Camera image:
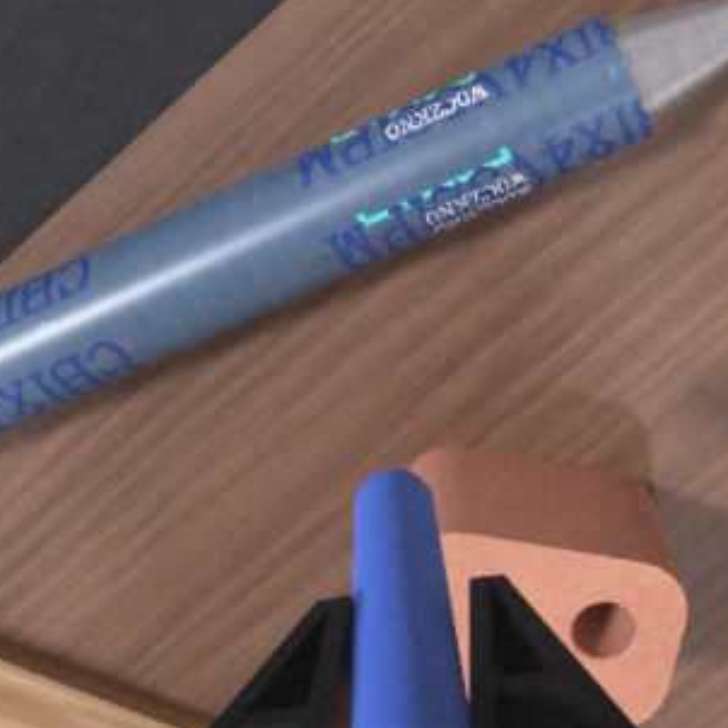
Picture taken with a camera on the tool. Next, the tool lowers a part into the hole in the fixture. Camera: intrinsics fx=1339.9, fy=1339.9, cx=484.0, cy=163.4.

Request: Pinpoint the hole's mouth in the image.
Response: (604, 632)

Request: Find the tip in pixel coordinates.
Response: (394, 508)

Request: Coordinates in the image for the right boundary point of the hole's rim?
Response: (636, 628)

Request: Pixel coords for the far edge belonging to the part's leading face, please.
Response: (399, 546)

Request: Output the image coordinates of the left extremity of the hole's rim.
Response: (572, 636)

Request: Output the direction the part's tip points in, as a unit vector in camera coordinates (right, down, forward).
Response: [-0.09, -0.08, 0.99]

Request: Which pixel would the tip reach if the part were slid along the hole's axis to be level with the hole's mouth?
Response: (402, 370)

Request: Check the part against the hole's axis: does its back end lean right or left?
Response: Right

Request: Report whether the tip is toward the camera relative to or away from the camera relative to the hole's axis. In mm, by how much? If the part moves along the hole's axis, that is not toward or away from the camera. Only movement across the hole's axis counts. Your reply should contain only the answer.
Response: Toward, 37.6 mm

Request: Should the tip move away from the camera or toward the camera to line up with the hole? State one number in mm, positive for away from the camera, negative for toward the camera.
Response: 37.6

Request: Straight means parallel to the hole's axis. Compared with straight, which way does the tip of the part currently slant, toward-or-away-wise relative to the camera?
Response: Away from the camera

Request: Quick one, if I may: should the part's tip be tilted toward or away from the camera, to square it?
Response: Toward

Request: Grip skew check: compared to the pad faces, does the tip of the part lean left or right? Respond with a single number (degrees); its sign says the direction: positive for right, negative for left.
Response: -5
